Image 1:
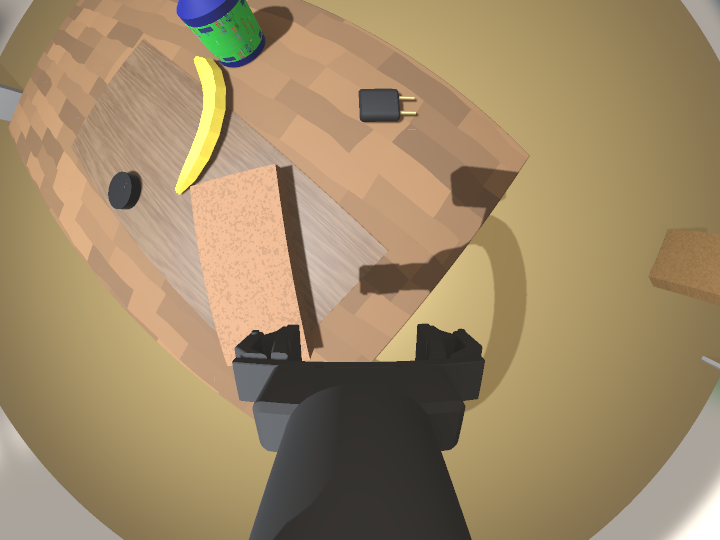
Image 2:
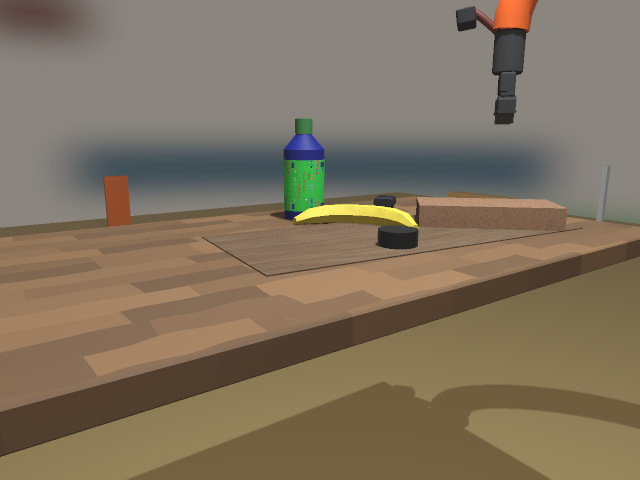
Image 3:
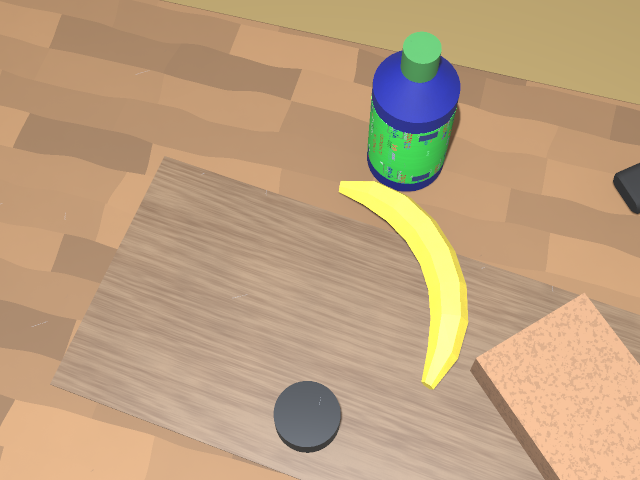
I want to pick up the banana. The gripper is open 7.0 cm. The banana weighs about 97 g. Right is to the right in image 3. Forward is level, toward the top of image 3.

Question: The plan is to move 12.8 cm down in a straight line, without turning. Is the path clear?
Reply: Yes
